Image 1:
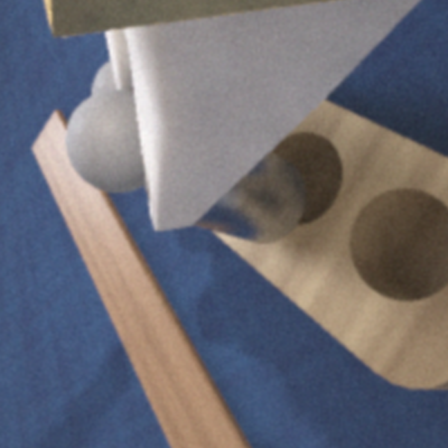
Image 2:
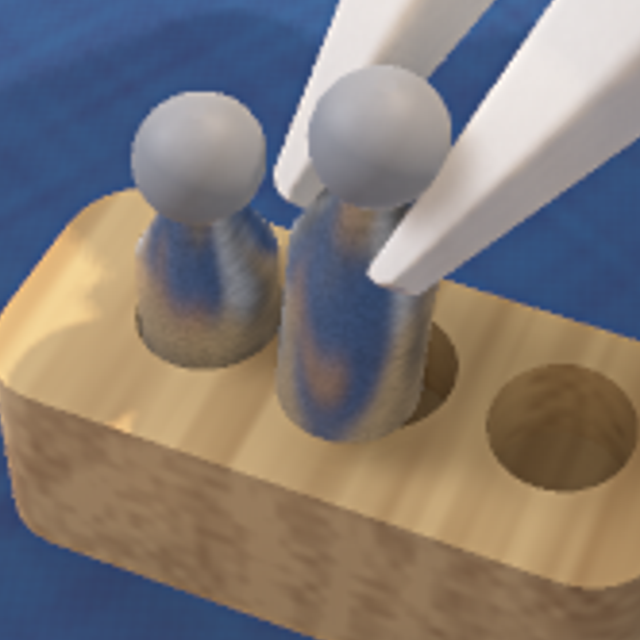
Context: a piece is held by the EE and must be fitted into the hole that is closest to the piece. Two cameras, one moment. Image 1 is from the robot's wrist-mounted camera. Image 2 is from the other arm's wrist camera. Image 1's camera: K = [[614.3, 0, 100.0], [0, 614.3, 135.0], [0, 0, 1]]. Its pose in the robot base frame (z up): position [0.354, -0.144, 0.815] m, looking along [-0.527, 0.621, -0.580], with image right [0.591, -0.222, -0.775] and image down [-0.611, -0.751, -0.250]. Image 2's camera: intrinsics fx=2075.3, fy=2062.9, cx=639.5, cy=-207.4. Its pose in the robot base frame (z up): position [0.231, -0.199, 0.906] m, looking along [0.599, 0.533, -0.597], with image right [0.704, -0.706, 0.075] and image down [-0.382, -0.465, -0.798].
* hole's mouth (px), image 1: x=298, y=177
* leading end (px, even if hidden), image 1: x=266, y=199
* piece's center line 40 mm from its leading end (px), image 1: x=84, y=128
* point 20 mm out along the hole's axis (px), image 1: x=215, y=148
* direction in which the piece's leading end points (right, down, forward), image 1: [0.71, 0.28, 0.64]
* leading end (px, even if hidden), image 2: x=348, y=387
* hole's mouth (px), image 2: x=383, y=366
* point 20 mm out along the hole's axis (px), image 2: x=383, y=235
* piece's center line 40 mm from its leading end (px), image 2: x=385, y=91
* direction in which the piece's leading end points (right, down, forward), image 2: [-0.16, 0.81, 0.56]
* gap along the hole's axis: 2.8 mm
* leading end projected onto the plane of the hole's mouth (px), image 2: x=348, y=404
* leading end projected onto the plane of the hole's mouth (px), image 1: x=276, y=203

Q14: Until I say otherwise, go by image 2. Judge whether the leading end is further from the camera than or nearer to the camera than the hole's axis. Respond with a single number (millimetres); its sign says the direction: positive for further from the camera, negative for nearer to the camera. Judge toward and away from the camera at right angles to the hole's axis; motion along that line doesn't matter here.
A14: -4.4

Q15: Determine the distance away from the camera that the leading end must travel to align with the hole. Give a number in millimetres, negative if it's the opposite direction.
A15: 4.4

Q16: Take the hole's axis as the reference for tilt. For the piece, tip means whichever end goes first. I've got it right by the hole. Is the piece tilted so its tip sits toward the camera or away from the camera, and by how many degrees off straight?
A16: Tip toward the camera, 1.8°

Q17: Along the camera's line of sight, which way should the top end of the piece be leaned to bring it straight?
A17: Toward the camera

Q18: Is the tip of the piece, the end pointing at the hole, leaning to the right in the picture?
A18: No
